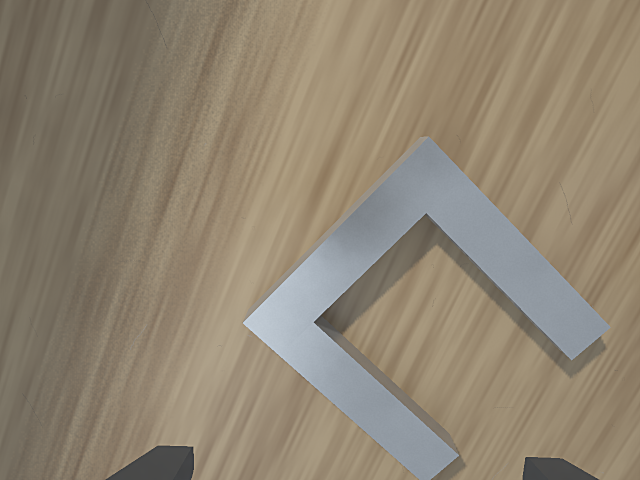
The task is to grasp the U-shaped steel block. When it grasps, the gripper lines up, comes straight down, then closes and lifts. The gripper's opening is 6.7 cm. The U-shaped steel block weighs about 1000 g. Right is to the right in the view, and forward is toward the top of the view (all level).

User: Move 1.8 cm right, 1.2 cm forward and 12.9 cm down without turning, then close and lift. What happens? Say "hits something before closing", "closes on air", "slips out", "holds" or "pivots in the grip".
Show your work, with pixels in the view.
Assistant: Open fingertips: (305, 251) and (447, 256)
Their height above the table: 0.9 cm
Way in: a finger hits the U-shaped steel block at (304, 262).
Answer: hits something before closing
